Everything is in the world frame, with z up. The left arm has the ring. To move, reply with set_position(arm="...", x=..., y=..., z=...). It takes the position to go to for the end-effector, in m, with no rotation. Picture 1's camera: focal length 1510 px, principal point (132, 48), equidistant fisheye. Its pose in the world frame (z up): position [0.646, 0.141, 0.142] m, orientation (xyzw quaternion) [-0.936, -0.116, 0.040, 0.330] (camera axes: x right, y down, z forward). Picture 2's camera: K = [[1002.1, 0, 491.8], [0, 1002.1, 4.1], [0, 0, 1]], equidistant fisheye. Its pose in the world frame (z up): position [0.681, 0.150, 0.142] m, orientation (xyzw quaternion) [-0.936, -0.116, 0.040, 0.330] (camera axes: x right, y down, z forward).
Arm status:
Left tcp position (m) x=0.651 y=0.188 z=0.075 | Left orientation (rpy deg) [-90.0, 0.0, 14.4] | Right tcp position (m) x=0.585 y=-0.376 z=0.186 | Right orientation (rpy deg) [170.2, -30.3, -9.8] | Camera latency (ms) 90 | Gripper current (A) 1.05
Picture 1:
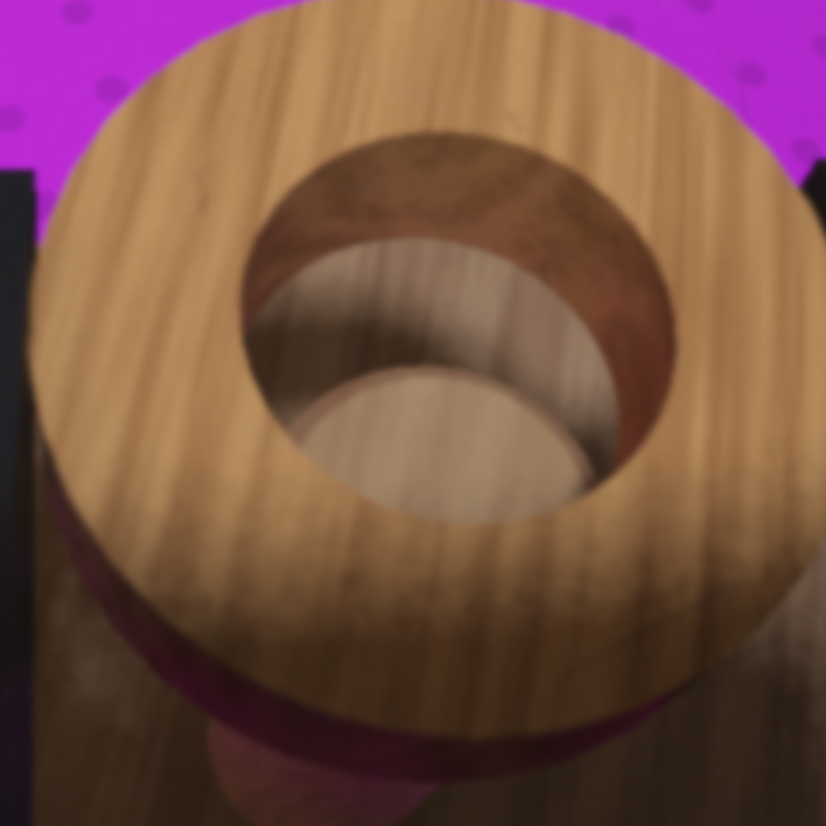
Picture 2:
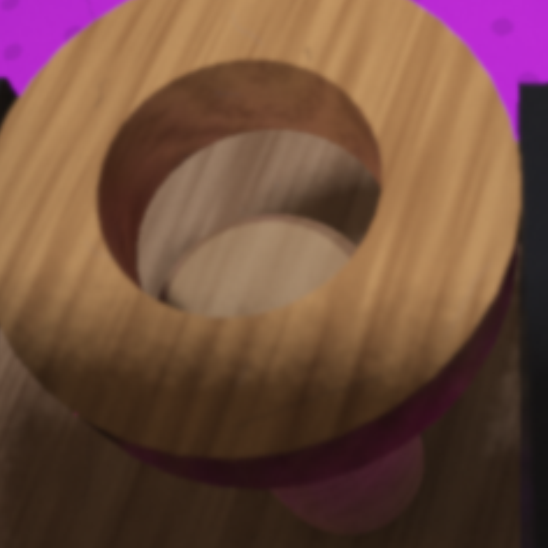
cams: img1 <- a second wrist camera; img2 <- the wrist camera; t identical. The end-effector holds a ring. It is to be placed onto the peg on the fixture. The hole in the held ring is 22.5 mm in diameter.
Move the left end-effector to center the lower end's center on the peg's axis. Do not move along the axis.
set_position(arm="left", x=0.653, y=0.182, z=0.075)
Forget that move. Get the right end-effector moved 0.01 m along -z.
set_position(arm="right", x=0.585, y=-0.376, z=0.176)
